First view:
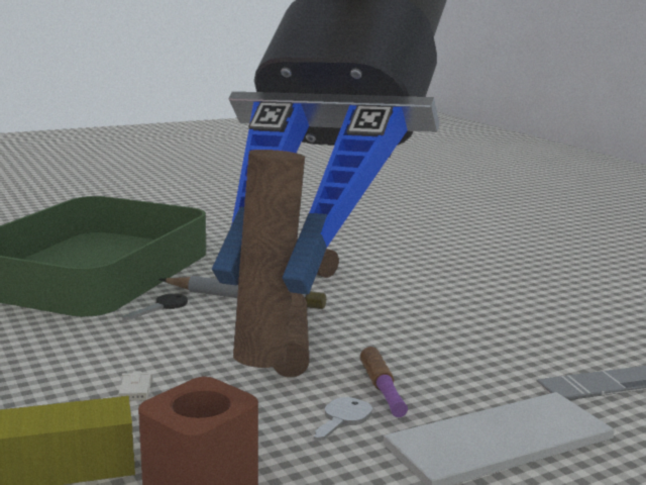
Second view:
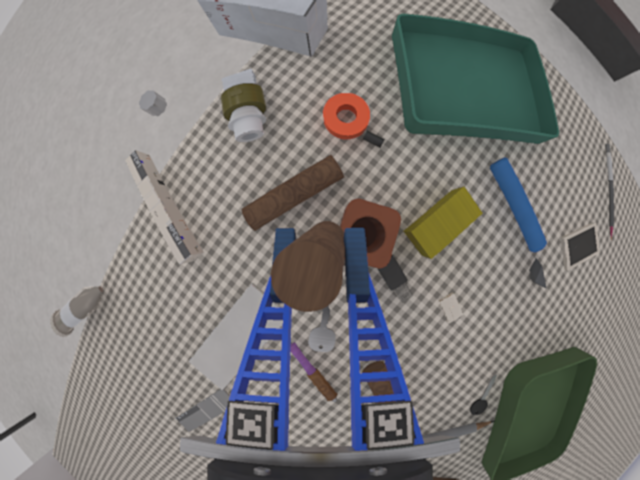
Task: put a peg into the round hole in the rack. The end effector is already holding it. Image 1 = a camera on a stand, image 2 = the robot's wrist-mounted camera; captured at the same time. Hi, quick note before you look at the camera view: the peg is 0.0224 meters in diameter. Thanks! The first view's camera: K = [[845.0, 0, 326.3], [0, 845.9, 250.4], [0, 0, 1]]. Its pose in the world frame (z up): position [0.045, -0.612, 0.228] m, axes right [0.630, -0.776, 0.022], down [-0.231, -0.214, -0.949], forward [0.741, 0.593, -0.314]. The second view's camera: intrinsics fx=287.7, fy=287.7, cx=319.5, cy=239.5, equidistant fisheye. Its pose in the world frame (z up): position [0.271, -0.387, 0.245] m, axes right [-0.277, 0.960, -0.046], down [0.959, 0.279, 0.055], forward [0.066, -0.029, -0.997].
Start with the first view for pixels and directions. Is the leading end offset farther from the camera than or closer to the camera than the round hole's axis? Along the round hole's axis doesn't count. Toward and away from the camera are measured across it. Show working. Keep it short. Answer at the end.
Leading end at [259, 357], round hole at [201, 402]
Gap along the axis ≈ 26.9 mm
Pushed straight in, it lands at [259, 413]
Its miss has a component of 13.7 px closer to the camera
Scale that way ≈ 1.12 px/mm
Offset = 13.7 / 1.12 = 12.2 mm
Answer: closer
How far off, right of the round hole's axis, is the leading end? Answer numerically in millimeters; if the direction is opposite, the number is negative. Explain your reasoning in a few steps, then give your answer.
Leading end at [259, 357], round hole at [201, 402]
Gap along the axis ≈ 26.9 mm
Pushed straight in, it lands at [259, 413]
Its miss has a component of 57.9 px right
Scale that way ≈ 2.31 px/mm
Offset = 57.9 / 2.31 = 25.1 mm
Answer: 25.1
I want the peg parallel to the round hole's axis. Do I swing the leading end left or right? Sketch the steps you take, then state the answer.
Leading end at [259, 357]
50 mm back along its center line: [269, 242]
If it were straight, that would be at [259, 244]
The difference has a component of 10.6 px right
At about 2.47 px/mm, that's 10.6 / 2.47 = 4.3 mm
Its back end leans asin(4.3 / 50) = 5° that way, so its leading end points left
Answer: right
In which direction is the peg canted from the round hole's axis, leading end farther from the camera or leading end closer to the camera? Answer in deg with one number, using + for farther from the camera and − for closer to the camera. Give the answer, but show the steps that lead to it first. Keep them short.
Leading end at [259, 357]
50 mm back along its center line: [269, 242]
If it were straight, that would be at [259, 244]
The difference has a component of 1.9 px farther from the camera
At about 0.76 px/mm, that's 1.9 / 0.76 = 2.5 mm
Its back end leans asin(2.5 / 50) = 3° that way, so its leading end points closer to the camera
Answer: -3
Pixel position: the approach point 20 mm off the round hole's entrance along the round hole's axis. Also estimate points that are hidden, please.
[200, 361]
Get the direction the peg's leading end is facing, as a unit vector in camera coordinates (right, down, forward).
[-0.10, 0.96, 0.26]
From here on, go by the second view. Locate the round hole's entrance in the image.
[367, 234]
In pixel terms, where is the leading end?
[326, 239]
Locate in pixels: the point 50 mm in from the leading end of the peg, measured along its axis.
[318, 255]
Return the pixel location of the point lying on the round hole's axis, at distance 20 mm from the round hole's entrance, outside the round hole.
[371, 236]
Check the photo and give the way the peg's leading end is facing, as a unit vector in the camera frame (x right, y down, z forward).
[0.10, -0.14, 0.99]
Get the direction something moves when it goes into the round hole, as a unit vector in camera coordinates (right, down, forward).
[0.05, -0.05, 1.00]
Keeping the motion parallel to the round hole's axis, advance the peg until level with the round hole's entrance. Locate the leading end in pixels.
[327, 237]
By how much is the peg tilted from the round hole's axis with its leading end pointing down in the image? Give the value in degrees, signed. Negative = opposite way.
-5
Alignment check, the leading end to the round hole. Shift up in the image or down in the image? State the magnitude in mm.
up, 1.8 mm
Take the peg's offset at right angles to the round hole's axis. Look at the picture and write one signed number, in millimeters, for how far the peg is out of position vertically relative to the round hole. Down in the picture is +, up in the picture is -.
+1.8 mm
